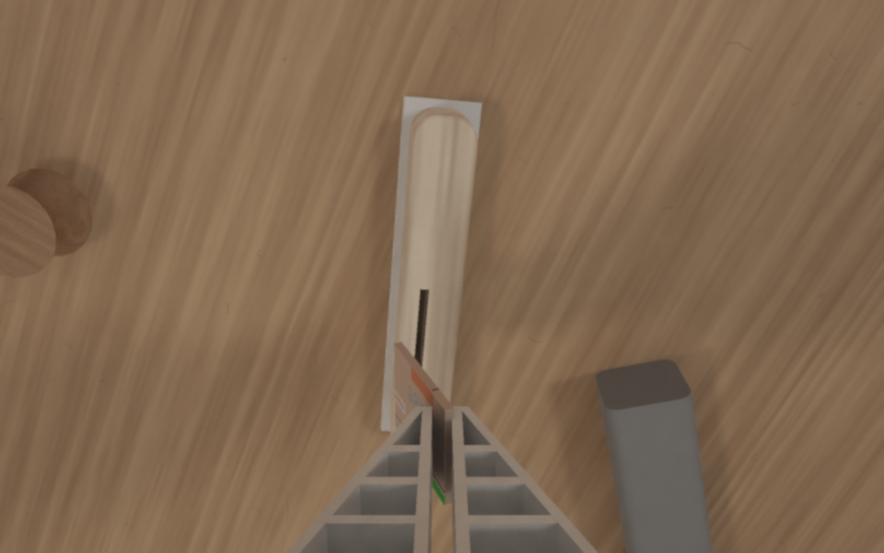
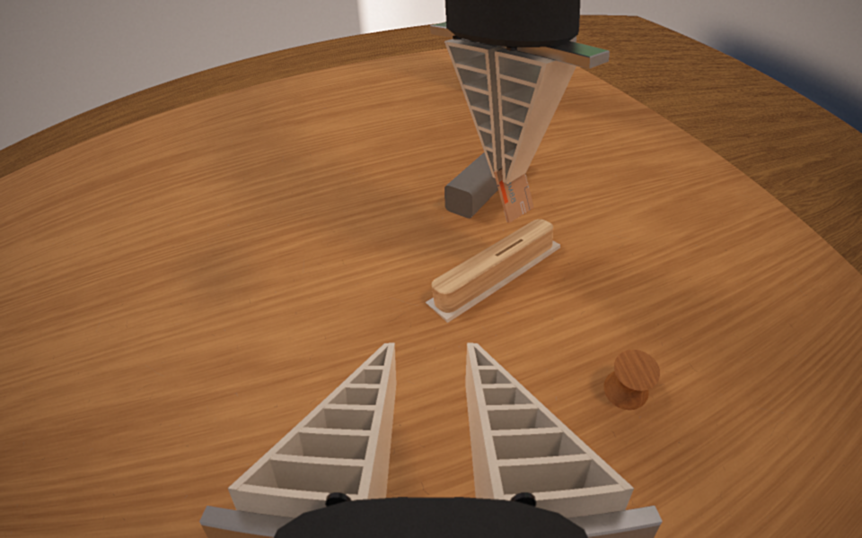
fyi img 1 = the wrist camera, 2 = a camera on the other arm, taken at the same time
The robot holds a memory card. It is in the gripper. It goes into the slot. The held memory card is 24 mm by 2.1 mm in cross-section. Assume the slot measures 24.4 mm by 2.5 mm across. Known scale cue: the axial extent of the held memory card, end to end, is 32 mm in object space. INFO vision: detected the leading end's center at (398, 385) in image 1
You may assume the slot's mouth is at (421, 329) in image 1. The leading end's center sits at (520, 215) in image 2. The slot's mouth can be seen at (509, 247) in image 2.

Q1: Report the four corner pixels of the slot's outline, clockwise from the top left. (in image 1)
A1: (420, 289), (429, 289), (422, 369), (413, 368)
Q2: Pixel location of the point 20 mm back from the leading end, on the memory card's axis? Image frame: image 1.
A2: (428, 428)
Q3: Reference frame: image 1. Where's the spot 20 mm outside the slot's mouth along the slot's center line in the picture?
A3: (425, 362)
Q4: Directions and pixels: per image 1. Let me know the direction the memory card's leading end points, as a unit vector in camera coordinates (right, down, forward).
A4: [-0.39, -0.36, 0.85]
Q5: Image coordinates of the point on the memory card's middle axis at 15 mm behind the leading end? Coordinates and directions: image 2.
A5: (515, 192)
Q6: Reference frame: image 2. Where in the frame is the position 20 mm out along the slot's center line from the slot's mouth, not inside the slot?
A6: (509, 221)
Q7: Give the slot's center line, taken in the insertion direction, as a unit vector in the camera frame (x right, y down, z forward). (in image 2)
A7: [0.11, 0.78, 0.61]
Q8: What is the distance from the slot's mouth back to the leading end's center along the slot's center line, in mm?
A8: 26.0
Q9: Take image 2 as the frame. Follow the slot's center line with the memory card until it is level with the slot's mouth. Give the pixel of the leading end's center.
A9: (520, 249)
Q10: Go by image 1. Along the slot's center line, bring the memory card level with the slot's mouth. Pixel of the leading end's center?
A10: (396, 340)
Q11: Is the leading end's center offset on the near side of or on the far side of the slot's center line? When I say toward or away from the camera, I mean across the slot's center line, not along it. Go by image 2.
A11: Near side
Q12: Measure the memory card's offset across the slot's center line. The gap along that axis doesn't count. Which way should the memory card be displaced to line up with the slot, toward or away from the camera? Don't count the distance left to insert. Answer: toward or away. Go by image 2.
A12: away
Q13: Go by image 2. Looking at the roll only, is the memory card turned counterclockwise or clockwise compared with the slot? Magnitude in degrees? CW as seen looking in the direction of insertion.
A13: 5 degrees counterclockwise
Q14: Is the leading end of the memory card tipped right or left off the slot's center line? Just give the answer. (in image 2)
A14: Right
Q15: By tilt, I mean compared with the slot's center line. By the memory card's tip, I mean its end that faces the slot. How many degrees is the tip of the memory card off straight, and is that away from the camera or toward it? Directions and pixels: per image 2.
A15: 13°, toward the camera
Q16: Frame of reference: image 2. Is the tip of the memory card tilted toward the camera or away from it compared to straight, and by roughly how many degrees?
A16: Toward the camera, 13°
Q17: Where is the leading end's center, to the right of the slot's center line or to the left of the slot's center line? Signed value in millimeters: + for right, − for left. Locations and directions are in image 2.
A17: 7.3
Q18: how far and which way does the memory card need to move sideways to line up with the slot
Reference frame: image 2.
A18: 7.3 mm left
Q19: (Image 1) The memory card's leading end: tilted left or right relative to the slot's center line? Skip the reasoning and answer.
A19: Left
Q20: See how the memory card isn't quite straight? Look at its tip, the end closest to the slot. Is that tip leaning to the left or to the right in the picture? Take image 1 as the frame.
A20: Left
